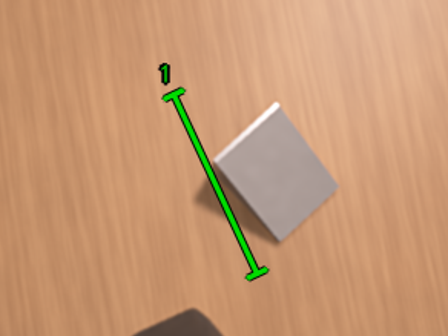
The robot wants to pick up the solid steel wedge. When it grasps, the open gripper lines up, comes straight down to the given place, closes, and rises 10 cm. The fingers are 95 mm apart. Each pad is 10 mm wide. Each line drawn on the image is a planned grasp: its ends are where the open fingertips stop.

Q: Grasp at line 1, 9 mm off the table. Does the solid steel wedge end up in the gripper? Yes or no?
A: No
